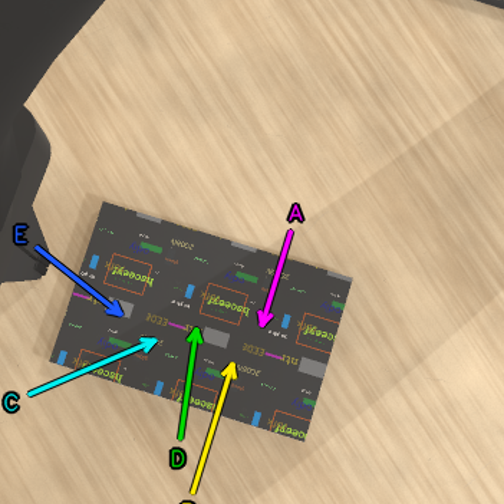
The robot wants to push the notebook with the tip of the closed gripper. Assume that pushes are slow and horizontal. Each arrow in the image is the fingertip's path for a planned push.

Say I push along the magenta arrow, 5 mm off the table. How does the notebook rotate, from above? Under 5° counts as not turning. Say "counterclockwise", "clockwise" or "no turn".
clockwise

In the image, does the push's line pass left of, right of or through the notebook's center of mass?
Right of it

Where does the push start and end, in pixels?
From (290, 231) to (262, 324)
